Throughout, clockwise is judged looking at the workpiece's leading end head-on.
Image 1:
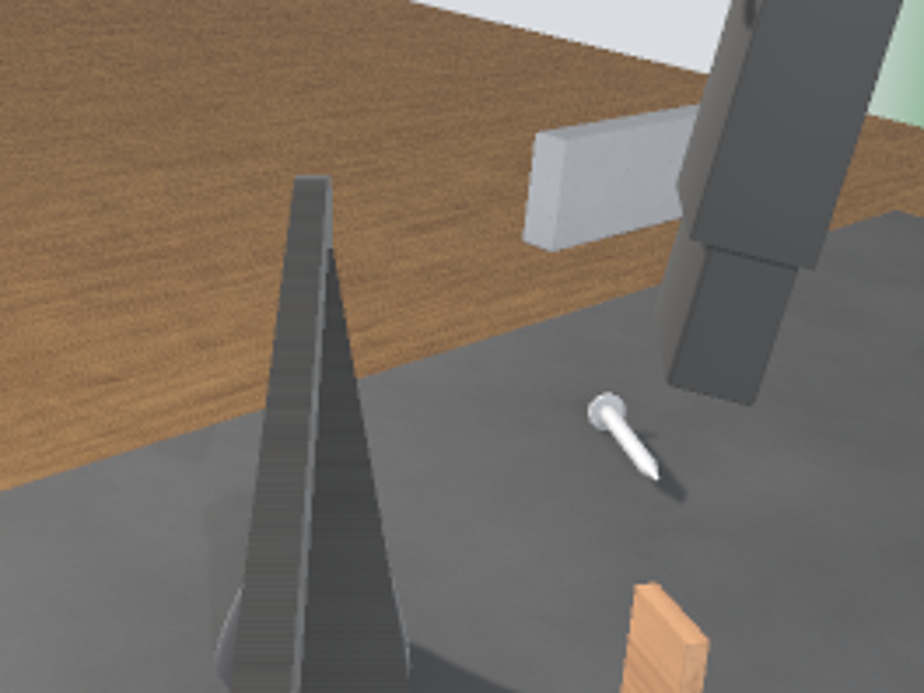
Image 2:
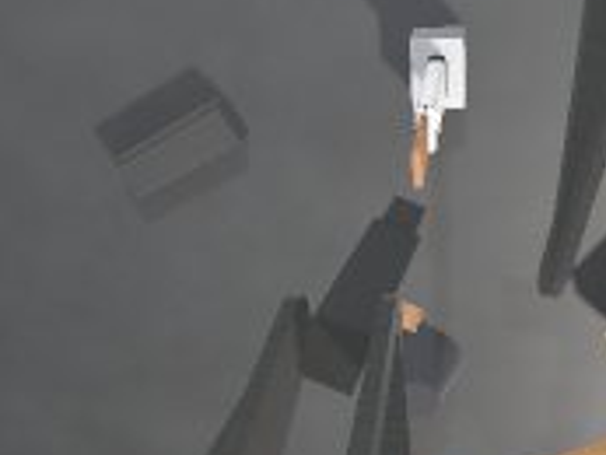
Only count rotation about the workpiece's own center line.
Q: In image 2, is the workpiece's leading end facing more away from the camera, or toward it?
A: Away

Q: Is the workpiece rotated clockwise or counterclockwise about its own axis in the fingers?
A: Counterclockwise
